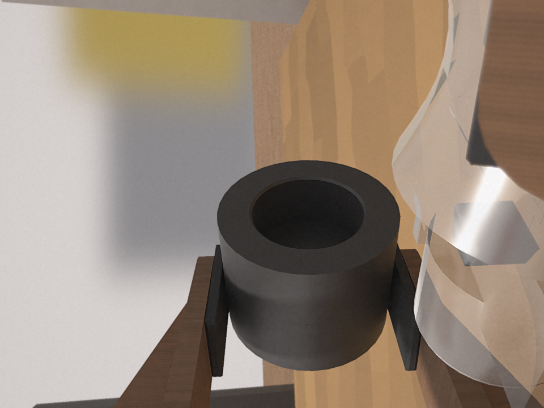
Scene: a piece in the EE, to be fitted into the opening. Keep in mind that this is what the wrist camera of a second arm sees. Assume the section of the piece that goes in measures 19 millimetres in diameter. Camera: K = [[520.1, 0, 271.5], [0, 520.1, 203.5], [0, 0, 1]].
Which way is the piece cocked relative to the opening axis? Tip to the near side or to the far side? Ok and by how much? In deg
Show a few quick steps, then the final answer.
If it were straight, the piece would be seen about 43° from end-on
It's seen about 41° from end-on
Its back end leans 43 - 41 = 2° to the near side, so its tip points to the far side
So: 2° to the far side
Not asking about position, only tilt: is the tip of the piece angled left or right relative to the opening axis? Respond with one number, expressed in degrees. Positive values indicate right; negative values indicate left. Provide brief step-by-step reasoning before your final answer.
Tip at (491, 321)
10 mm back along its center line: (510, 267)
If it were straight, that would be at (510, 263)
The difference has a component of 0.3 px left
At about 9.57 px/mm, that's 0.3 / 9.57 = 0.0 mm
Its back end leans asin(0.0 / 10) = 0° that way
So: 0
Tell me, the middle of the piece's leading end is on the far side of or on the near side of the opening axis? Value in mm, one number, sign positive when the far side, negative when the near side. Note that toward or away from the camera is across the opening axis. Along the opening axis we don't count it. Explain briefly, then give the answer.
Tip at (491, 321), opening at (307, 209)
Gap along the axis ≈ 3.2 mm
Pushed straight in, it lands at (485, 337)
Its miss has a component of 98.6 px to the near side
Scale that way ≈ 4.62 px/mm
Offset = 98.6 / 4.62 = 21.3 mm
So: -21.3
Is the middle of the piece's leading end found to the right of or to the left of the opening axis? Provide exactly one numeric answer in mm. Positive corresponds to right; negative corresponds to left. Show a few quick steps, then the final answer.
Tip at (491, 321), opening at (307, 209)
Gap along the axis ≈ 3.2 mm
Pushed straight in, it lands at (485, 337)
Its miss has a component of 189.1 px right
Scale that way ≈ 6.83 px/mm
Offset = 189.1 / 6.83 = 27.7 mm
So: 27.7
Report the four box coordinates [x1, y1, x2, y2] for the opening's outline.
[252, 177, 364, 247]
